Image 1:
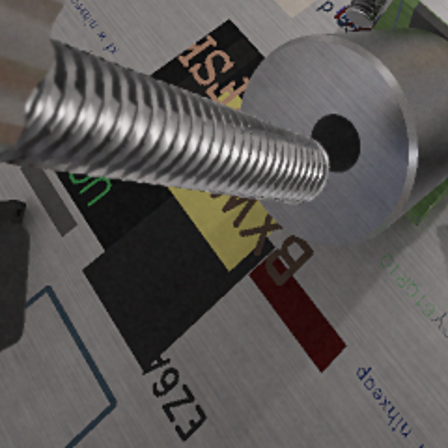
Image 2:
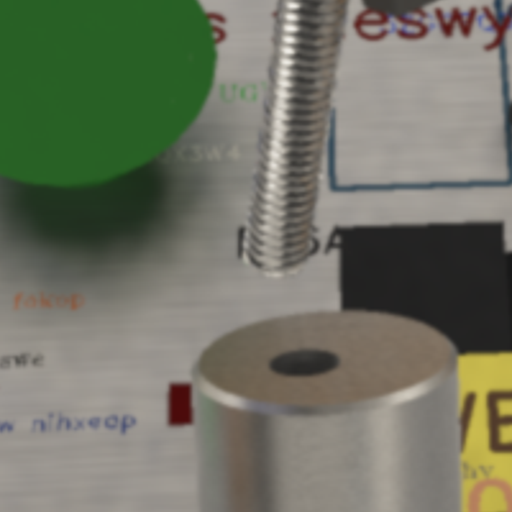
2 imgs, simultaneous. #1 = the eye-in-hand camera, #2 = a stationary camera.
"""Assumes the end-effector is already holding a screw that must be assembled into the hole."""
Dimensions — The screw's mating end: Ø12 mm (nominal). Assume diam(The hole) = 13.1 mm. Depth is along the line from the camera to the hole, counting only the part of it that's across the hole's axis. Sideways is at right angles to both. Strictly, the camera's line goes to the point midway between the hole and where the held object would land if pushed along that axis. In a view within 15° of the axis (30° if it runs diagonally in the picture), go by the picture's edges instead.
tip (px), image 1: [301, 170]
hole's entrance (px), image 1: [335, 143]
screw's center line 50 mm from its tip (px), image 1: [87, 114]
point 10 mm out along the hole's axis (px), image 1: [309, 153]
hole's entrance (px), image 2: [304, 362]
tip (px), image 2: [275, 257]
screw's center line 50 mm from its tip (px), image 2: [310, 27]
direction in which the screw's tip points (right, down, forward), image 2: [-0.18, 0.85, 0.50]
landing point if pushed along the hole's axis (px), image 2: [279, 372]
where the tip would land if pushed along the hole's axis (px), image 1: [358, 144]
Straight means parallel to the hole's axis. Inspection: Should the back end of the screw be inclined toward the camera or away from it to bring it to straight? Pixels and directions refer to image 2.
The back end should be inclined 21° away from the camera.
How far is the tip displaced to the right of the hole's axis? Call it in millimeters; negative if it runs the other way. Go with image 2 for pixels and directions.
-4
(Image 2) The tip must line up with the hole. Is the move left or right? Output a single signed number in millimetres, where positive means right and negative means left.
4
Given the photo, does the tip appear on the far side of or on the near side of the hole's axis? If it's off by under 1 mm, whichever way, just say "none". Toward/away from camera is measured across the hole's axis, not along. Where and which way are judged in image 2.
near side
